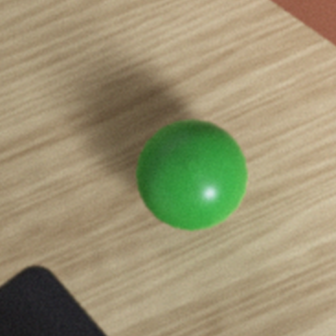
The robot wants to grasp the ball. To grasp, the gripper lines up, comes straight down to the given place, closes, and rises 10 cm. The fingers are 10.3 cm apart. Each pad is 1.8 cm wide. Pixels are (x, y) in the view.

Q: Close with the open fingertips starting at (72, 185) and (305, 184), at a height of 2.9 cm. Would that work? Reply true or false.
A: true
